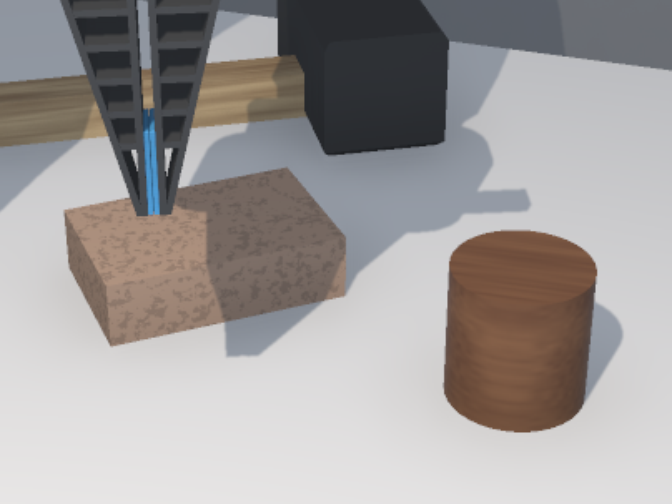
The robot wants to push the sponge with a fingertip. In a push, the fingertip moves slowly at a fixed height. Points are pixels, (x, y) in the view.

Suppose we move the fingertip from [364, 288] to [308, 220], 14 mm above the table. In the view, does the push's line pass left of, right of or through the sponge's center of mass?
Right of it

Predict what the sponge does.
It slides, and turns counterclockwise by about 35° (seen from above).
